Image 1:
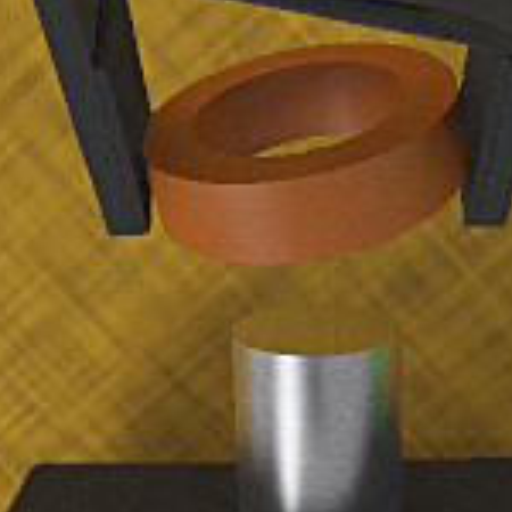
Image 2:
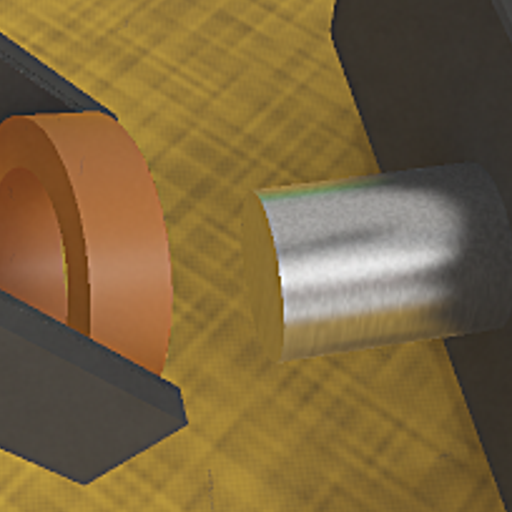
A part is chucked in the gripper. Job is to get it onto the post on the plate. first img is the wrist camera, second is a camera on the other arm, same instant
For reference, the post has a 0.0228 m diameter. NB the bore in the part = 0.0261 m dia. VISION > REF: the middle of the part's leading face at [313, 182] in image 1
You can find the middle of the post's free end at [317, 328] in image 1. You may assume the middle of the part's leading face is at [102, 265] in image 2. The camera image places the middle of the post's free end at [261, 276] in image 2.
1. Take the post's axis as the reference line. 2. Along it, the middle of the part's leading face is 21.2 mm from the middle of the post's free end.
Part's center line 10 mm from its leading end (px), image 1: [297, 109]
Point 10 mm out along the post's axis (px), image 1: [315, 255]
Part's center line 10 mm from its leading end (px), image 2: [28, 273]
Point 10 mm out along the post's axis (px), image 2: [187, 286]
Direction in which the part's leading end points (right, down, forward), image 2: [0.88, -0.04, 0.48]
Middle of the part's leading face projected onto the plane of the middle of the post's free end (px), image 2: [266, 242]
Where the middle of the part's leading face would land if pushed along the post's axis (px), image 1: [316, 346]
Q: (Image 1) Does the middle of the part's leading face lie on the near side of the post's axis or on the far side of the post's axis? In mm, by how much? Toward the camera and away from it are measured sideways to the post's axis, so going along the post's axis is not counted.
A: 7.3 mm to the near side
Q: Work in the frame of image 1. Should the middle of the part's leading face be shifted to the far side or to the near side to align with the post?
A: Far side
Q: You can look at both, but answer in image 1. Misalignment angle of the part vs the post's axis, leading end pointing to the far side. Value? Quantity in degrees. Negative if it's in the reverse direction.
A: +16
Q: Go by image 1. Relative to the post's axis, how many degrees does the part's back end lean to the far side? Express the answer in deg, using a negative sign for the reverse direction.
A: -16
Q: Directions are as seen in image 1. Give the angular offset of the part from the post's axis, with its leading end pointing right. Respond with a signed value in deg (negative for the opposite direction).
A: +10
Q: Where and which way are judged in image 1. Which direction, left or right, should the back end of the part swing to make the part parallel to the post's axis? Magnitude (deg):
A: 10° right
